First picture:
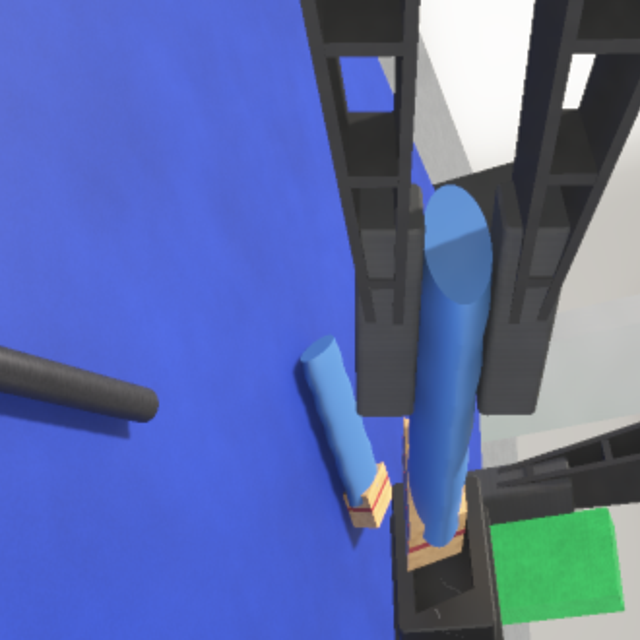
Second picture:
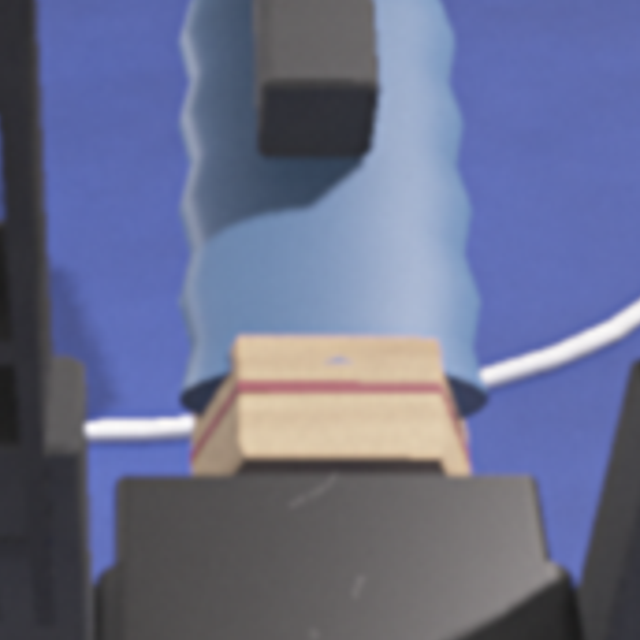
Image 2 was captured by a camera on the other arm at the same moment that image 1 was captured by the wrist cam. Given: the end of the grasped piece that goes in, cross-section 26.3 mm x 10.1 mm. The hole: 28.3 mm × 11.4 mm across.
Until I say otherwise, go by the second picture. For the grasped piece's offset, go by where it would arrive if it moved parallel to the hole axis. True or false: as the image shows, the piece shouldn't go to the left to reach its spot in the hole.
False

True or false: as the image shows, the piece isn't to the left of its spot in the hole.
True

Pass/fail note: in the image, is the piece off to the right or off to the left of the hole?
Off to the right

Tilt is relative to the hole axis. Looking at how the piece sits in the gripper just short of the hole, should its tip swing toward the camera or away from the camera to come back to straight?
Its tip should swing 7° toward the camera.

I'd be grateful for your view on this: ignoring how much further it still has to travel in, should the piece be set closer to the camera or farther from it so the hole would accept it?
closer

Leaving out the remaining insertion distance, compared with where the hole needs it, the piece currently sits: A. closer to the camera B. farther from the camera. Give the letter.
B

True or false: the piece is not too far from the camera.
False
